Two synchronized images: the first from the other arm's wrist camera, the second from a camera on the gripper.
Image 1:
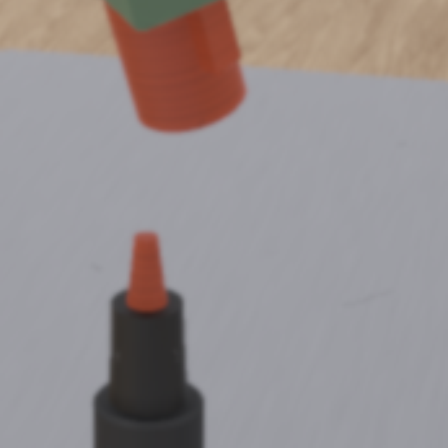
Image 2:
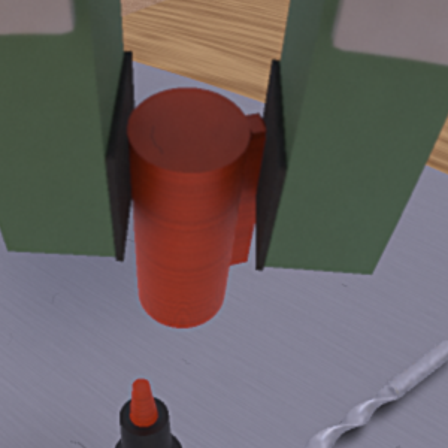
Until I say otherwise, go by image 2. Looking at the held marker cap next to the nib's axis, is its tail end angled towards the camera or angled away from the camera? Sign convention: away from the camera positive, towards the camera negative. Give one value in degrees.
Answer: -16

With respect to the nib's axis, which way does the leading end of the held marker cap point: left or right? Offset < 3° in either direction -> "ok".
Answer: ok

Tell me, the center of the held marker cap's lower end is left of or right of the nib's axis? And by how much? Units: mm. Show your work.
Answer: Leading end at (181,290), nib at (141,385)
Gap along the axis ≈ 18.0 mm
Pushed straight on, it lands at (183,371)
Its miss has a component of 42.9 px right
Scale that way ≈ 6.25 px/mm
Offset = 42.9 / 6.25 = 6.9 mm
=> right, 6.9 mm

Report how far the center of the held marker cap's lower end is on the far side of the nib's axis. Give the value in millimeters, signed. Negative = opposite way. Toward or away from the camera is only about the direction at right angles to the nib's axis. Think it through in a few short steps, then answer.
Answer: Image 2: leading end at (181,290), nib at (141,385)
Image 1: leading end at (192,103), nib at (146,236)
Let g be the gap along the axis, d the offset away from image 2's camera, and s the offset to the right in image 2
s ≈ 6.9 mm
In image 2 it looks 12.6 mm out along the axis: 0.62 g + 0.78 d - 0.04 s = 12.6
In image 1 it looks 14.3 mm out along the axis: 0.91 g + 0.2 d - 0.36 s = 14.3
Solving: g = 18.0 mm, d = 2.2 mm
=> 2.2

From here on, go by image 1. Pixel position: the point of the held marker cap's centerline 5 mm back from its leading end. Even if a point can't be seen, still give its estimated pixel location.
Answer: (181,64)

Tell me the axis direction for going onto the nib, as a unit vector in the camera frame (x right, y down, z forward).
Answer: [0.03, 0.94, 0.34]

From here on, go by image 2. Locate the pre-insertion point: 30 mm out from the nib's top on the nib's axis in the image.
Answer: (126,236)

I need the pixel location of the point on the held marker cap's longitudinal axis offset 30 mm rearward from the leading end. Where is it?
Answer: (188,143)

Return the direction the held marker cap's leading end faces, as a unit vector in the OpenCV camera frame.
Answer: [0.01, 0.48, 0.88]

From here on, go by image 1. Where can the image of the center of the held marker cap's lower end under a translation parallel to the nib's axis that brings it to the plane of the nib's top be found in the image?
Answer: (193,254)

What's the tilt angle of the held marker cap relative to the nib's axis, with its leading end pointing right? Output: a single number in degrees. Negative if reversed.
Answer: 14

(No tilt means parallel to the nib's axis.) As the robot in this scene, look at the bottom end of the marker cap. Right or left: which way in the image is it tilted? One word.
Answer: right

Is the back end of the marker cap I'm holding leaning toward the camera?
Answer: Yes.
